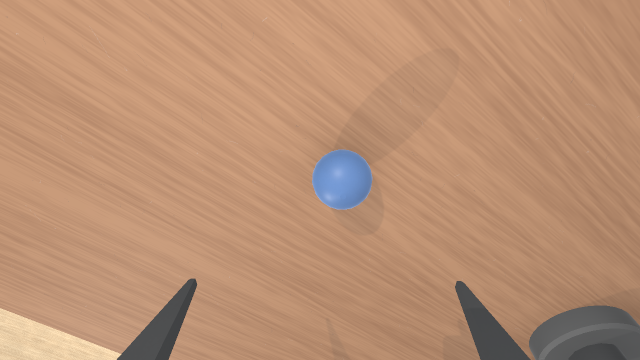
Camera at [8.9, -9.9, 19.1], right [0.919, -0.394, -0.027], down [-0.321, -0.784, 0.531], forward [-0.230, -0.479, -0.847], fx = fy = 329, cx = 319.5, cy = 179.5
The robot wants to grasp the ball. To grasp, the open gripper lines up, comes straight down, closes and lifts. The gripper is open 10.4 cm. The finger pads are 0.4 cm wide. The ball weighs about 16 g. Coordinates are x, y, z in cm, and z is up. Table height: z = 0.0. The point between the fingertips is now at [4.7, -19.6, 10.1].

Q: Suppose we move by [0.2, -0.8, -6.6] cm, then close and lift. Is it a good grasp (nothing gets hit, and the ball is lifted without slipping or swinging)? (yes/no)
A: no
